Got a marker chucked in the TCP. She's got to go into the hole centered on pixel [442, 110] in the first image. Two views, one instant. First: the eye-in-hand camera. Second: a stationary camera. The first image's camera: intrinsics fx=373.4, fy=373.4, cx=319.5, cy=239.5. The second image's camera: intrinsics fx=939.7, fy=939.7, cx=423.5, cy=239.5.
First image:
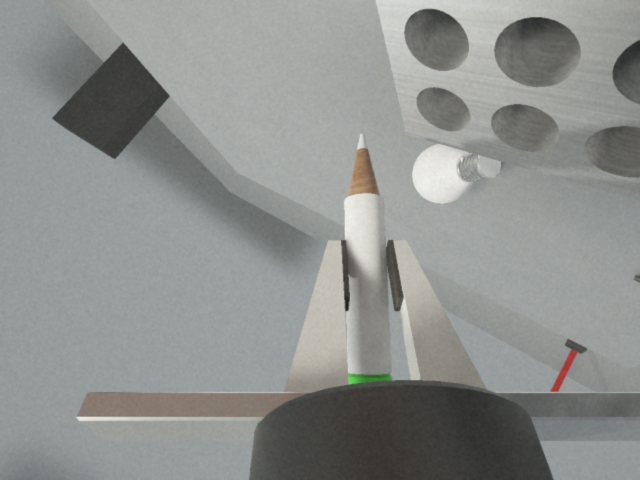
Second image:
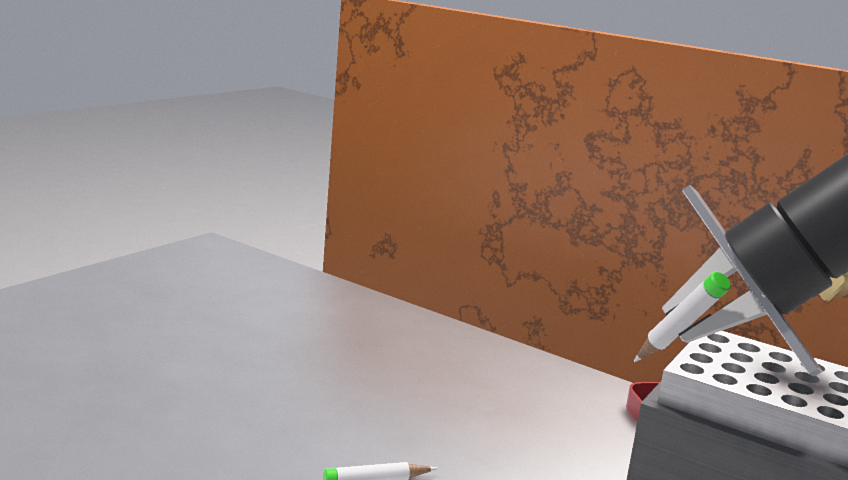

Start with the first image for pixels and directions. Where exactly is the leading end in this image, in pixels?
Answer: [362, 134]

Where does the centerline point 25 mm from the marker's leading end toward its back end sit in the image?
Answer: [364, 200]

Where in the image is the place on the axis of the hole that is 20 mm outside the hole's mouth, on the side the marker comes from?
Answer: [404, 167]

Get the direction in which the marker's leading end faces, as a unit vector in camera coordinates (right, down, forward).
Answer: [0.00, -0.97, 0.25]

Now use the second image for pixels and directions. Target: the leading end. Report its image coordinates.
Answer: [634, 361]

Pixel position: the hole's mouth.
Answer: [692, 368]

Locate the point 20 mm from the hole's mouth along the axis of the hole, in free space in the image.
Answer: [698, 340]

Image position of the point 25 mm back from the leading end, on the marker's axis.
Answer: [657, 340]

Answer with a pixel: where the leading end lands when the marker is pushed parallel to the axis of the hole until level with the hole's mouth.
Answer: [634, 363]

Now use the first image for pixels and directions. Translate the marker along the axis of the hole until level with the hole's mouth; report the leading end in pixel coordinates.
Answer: [364, 131]

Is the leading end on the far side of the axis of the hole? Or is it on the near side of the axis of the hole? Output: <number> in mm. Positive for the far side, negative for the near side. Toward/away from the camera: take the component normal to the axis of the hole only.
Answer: 34.0

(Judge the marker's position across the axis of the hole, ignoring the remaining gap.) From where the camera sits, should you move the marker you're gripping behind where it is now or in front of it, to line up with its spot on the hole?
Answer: In front

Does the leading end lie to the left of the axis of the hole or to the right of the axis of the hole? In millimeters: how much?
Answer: 16.0 mm left

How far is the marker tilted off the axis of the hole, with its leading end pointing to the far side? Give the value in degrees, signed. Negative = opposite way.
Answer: 7

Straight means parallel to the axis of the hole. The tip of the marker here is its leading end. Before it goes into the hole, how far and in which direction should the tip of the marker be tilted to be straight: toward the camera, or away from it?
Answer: 7° toward the camera

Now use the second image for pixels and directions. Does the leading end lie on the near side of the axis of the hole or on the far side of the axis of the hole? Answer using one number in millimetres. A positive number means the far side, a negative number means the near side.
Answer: -11.8

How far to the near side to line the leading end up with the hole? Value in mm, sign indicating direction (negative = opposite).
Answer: -11.8
